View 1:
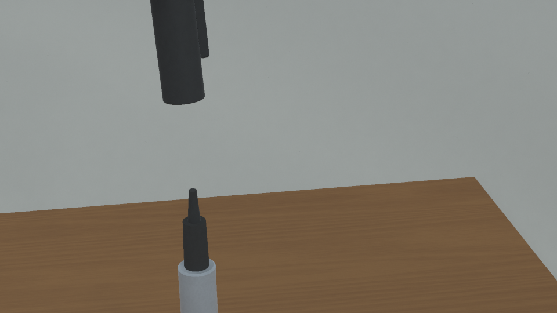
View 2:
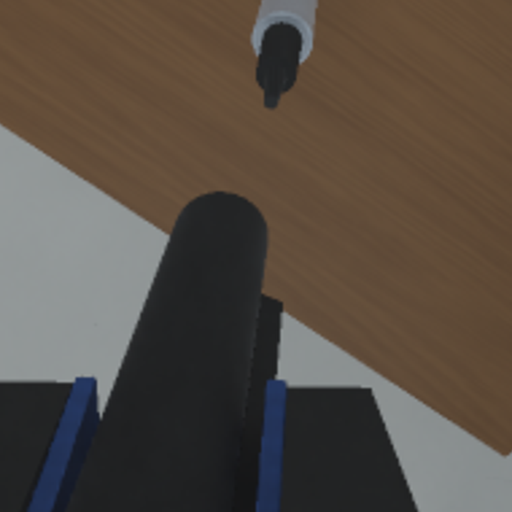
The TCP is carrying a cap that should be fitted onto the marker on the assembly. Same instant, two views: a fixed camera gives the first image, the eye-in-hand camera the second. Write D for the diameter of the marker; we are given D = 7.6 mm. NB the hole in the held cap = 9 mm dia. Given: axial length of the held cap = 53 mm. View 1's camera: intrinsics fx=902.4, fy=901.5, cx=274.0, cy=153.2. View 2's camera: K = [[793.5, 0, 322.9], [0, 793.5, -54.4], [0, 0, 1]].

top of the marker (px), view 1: (192, 190)
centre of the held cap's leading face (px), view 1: (184, 99)
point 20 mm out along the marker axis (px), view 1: (189, 126)
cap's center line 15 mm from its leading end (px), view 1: (177, 45)
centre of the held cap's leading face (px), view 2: (221, 235)
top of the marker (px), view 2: (270, 102)
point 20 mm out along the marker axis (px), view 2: (258, 170)
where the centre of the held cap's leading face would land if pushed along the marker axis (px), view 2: (248, 118)
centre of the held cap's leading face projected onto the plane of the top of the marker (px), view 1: (189, 197)
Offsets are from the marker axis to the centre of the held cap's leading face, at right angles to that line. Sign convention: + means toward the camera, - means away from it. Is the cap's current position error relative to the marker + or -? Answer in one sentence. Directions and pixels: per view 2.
The error is -.
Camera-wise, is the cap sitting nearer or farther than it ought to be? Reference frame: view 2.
farther
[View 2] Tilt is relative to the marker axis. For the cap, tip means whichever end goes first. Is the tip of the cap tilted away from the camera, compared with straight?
Yes
